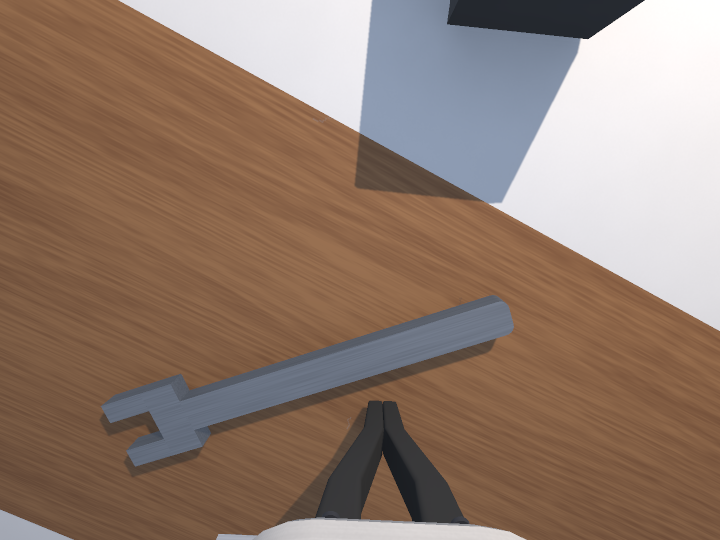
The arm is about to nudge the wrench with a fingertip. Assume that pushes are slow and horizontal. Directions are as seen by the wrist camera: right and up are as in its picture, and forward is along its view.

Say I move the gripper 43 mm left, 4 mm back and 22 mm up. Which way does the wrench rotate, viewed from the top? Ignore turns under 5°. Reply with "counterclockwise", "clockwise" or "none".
counterclockwise

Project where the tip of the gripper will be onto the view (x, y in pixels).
(289, 370)
